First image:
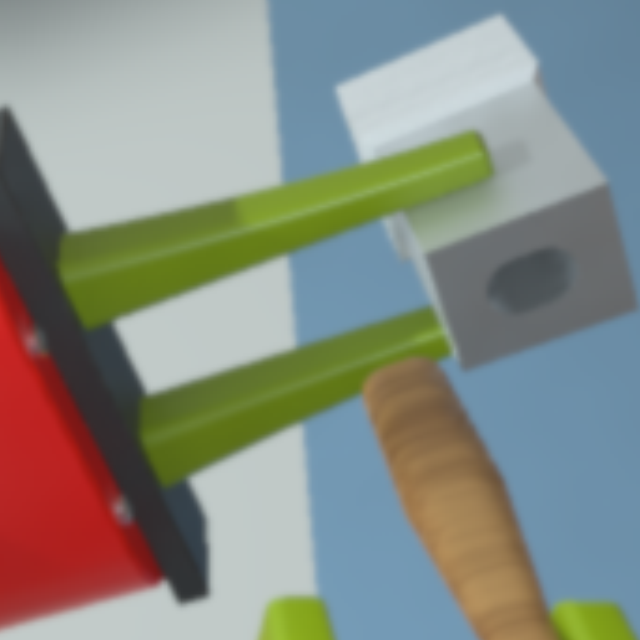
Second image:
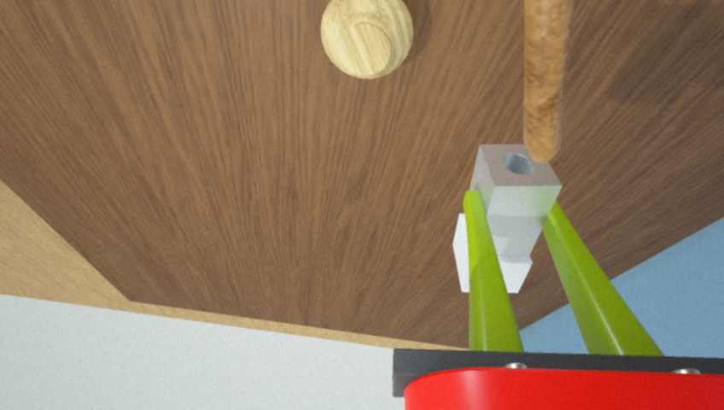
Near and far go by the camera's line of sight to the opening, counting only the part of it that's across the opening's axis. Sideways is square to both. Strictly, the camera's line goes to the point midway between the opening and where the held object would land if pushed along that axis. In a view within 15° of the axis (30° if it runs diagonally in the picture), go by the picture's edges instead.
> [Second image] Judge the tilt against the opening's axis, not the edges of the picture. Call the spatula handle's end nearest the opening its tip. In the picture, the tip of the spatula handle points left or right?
right

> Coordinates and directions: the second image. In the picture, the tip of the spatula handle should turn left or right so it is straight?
left

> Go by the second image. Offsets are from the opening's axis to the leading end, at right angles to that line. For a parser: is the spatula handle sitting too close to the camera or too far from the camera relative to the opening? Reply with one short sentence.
It is too close to the camera.

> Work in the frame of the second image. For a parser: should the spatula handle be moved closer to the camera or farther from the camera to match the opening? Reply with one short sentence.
It should be moved farther from the camera.

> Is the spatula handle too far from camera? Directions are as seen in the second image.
No

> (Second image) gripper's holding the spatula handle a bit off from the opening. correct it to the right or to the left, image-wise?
to the left

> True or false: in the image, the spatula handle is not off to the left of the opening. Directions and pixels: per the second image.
True
